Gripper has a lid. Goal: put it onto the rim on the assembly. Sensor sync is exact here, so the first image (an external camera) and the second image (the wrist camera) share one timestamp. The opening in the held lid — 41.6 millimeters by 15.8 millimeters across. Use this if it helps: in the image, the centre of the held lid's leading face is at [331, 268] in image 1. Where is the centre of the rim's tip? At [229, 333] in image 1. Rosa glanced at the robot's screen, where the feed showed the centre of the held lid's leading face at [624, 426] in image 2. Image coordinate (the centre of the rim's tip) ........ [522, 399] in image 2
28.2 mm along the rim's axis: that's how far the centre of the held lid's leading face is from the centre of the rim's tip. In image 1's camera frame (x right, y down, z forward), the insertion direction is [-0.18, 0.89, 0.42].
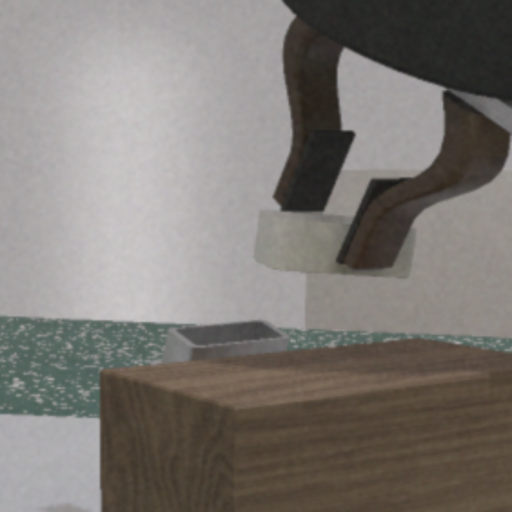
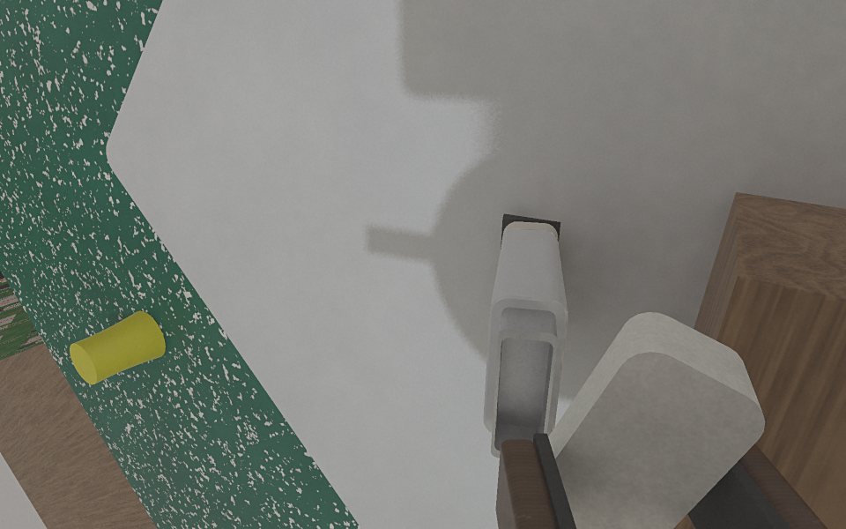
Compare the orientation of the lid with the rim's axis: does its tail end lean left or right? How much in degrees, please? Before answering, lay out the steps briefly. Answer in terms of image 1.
Leading end at [331, 268]
10 mm back along its center line: [336, 235]
If it were straight, that would be at [339, 237]
The difference has a component of 3.6 px left
At about 3.39 px/mm, that's 3.6 / 3.39 = 1.1 mm
Its tail end leans asin(1.1 / 10) = 6° that way, so its leading end points right
Answer: left, 6 degrees
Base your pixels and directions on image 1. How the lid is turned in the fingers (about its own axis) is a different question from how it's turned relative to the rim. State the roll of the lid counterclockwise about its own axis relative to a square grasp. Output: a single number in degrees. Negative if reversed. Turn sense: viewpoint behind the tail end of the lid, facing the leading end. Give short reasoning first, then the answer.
Across its leading end, its midline runs from [259, 263] to [400, 273]
Square in the fingers, that would run from [275, 269] to [383, 267]
So it's rolled about 22° clockwise
Answer: -22
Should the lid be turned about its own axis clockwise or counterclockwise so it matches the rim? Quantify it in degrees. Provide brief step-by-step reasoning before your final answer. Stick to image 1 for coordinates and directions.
Across its leading end, its midline runs from [259, 263] to [400, 273]
Matched to the rim, that would run from [274, 269] to [384, 267]
So it's rolled about 21° clockwise
Answer: counterclockwise, 21 degrees
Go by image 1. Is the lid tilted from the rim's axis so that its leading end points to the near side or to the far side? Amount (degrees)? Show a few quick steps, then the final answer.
Leading end at [331, 268]
10 mm back along its center line: [336, 235]
If it were straight, that would be at [339, 237]
The difference has a component of 1.5 px to the far side
At about 0.95 px/mm, that's 1.5 / 0.95 = 1.6 mm
Its tail end leans asin(1.6 / 10) = 9° that way, so its leading end points to the near side
Answer: near side, 9 degrees
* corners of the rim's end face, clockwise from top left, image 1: [165, 328], [264, 319], [292, 337], [192, 348]
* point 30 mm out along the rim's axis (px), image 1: [251, 243]
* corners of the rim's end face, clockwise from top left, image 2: [498, 328], [558, 334], [543, 464], [490, 456]
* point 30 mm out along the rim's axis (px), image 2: [518, 490]
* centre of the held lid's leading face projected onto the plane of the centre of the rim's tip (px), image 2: [604, 347]
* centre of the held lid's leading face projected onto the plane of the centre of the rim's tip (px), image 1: [308, 352]
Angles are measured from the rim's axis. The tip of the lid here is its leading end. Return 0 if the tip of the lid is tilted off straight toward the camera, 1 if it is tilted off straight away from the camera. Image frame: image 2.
1
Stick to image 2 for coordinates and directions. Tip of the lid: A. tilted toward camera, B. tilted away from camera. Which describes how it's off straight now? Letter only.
B
